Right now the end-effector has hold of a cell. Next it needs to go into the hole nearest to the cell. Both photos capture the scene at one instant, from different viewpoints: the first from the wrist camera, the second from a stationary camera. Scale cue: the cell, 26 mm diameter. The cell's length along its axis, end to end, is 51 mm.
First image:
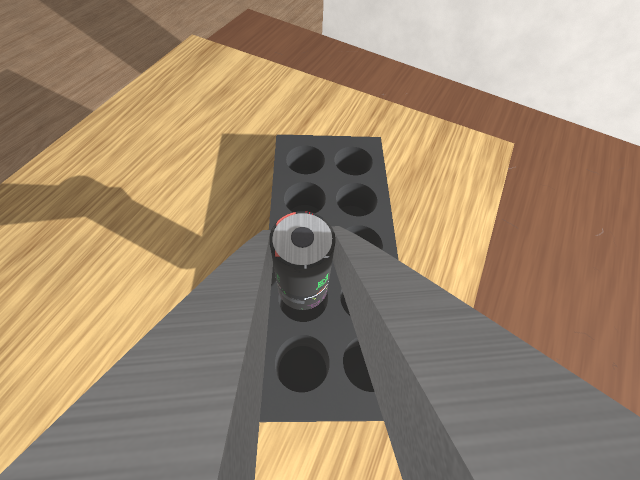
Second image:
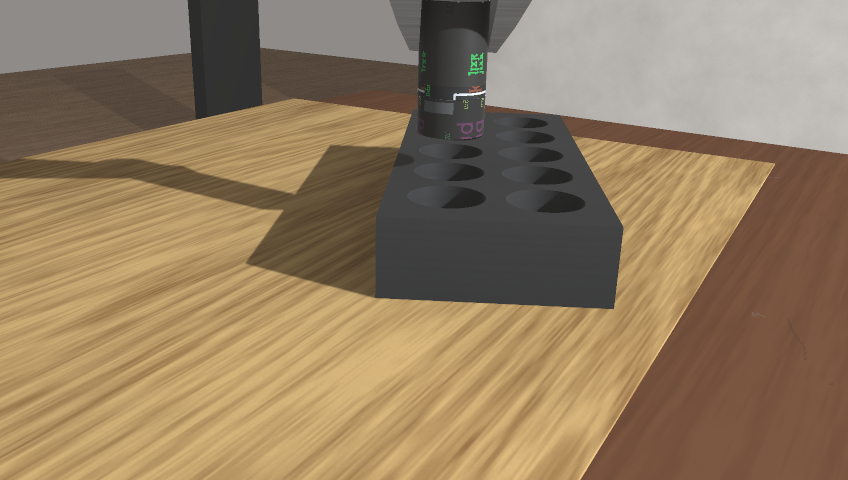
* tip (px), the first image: x=302, y=286
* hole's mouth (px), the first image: x=303, y=297
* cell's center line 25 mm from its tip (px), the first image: x=302, y=265
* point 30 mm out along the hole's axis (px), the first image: x=303, y=275
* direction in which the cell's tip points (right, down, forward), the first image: [-0.04, 0.50, 0.87]
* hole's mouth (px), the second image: x=449, y=171
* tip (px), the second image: x=449, y=132
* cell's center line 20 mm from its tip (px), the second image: x=451, y=81
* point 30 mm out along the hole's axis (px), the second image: x=452, y=95
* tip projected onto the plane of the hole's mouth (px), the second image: x=448, y=170
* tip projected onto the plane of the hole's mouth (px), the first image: x=302, y=296

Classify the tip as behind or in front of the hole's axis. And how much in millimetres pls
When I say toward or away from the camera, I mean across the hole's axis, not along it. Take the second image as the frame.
1 mm behind

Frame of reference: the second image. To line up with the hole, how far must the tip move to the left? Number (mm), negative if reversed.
0

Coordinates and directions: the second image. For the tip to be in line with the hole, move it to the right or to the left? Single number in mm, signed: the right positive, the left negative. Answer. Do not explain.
0

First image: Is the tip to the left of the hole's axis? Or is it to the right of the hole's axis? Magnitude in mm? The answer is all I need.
0 mm
